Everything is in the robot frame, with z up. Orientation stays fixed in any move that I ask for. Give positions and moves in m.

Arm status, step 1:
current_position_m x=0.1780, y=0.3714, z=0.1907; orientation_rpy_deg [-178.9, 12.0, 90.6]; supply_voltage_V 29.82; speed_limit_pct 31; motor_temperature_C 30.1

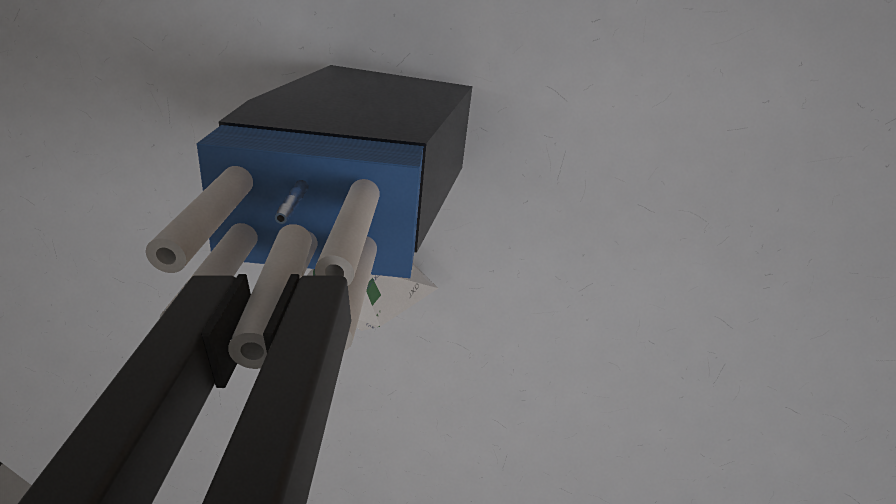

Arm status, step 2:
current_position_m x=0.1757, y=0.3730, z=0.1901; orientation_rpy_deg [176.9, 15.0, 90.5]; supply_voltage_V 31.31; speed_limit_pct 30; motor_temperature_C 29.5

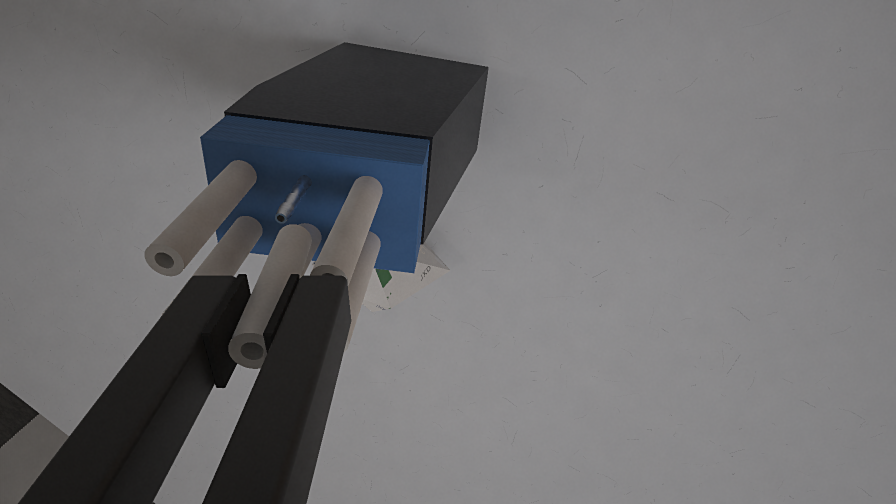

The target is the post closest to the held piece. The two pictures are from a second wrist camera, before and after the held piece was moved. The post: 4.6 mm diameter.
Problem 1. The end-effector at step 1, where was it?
x=0.1780, y=0.3714, z=0.1907
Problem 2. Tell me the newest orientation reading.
[176.9, 15.0, 90.5]
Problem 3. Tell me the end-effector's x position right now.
0.1757 m
